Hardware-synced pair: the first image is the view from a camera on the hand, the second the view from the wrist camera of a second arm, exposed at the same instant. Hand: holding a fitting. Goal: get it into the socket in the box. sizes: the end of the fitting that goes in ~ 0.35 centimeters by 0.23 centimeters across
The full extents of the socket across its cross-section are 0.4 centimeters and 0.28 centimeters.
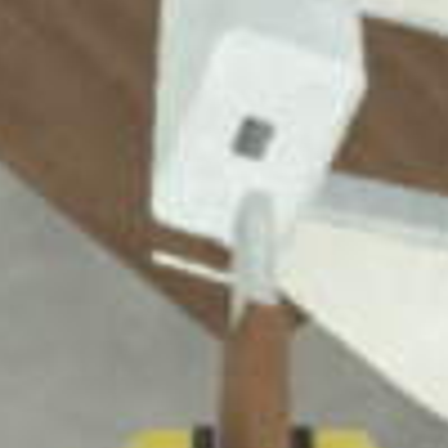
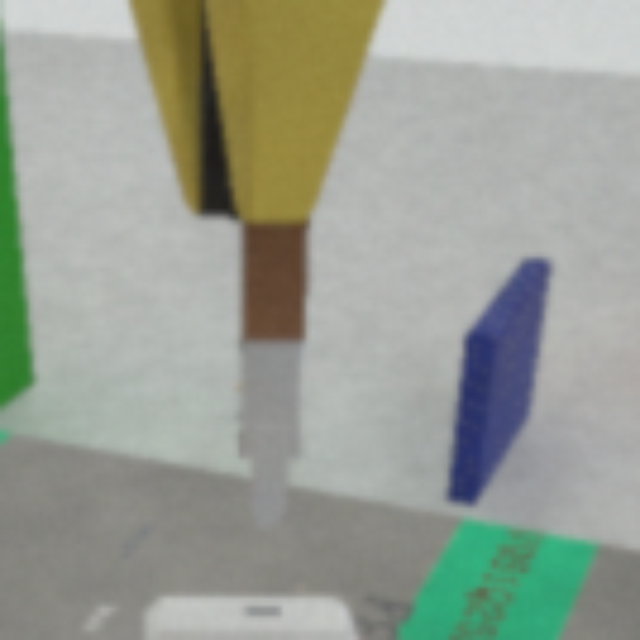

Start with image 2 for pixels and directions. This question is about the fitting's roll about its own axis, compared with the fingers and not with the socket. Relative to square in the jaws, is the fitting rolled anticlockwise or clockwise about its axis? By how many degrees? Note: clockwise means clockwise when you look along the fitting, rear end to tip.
Unclear from this view: somewhere between 43° clockwise and 14° clockwise. A closer look or another angle would help.

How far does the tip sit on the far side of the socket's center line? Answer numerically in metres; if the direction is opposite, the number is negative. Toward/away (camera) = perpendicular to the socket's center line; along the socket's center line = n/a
0.0001

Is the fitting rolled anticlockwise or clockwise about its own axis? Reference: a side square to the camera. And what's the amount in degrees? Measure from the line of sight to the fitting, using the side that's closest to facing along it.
Unclear from this view: somewhere between 13° clockwise and 47° anticlockwise. I'd look again from closer, or from another side.

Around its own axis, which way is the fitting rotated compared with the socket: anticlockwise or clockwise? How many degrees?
Unclear from this view: probably between 6° clockwise and 23° anticlockwise. A closer look or another angle would help.
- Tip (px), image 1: (253, 197)
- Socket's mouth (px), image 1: (253, 139)
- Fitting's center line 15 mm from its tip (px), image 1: (253, 313)
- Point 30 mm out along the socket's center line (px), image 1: (255, 370)
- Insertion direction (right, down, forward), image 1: [-0.06, -0.71, 0.70]
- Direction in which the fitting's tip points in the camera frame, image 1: [-0.06, -0.71, 0.70]
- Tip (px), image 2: (267, 526)
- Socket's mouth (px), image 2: (264, 610)
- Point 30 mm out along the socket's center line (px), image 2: (273, 290)
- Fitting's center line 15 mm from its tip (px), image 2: (271, 365)
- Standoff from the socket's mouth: 0.0084 m
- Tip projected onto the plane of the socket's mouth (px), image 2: (265, 609)
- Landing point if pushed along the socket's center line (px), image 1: (252, 138)
